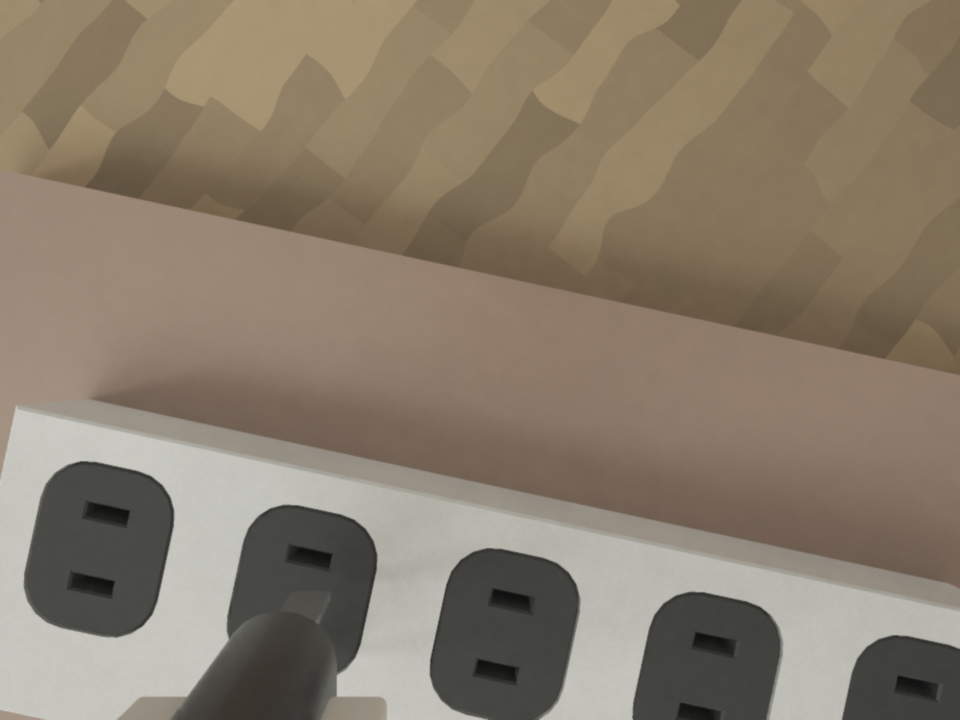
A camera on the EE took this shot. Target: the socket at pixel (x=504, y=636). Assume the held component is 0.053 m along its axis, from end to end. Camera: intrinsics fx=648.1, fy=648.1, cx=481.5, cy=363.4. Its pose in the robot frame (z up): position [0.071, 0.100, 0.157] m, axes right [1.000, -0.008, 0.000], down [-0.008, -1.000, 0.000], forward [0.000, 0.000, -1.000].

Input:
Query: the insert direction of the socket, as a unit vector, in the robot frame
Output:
[0.00, 0.00, -1.00]
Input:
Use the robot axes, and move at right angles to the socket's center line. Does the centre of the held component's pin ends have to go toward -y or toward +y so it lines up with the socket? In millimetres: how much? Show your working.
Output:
Move to the right ≈ 32.2 mm, along [0.96, -0.26, 0.00]
Move away from the viewer ≈ -5.7 mm, along [-0.26, -0.96, 0.00]
y: 32.2 × -0.26 + -5.7 × -0.96 = -2.9 mm
=> -y, 2.9 mm
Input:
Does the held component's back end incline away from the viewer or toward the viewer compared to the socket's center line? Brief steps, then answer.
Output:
If it were straight, the held component would be seen about 26° from end-on
It's seen about 27° from end-on
Its back end leans 27 - 26 = 1° away from the viewer, so its tip points toward the viewer
=> away
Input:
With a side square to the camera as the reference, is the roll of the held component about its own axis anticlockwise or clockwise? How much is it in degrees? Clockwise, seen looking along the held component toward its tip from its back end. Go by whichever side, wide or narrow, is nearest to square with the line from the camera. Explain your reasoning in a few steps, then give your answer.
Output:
Across its tip, its midline runs from (293, 632) to (331, 631)
Square to the camera, that would run from (294, 624) to (329, 639)
So it's rolled about 25° anticlockwise
=> anticlockwise, 25 degrees
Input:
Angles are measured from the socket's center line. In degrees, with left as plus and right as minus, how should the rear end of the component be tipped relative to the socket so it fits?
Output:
+3°
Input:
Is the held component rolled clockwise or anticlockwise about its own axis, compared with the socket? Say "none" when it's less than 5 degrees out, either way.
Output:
anticlockwise
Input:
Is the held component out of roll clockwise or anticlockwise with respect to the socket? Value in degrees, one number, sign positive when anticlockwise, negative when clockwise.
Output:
12
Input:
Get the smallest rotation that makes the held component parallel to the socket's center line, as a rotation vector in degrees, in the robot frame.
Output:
[-3, -2, 0]
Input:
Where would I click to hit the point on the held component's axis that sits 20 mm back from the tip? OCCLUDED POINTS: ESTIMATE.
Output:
(280, 698)
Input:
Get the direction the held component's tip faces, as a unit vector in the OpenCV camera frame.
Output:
[-0.04, -0.05, 1.00]
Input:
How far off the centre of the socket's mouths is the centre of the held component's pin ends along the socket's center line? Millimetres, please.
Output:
4.7 mm
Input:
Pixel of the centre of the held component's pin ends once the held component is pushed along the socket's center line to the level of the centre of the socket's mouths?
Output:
(319, 620)
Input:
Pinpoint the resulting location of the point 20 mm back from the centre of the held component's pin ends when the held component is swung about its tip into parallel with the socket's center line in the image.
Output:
(273, 691)
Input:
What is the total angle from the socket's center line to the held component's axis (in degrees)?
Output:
4 degrees
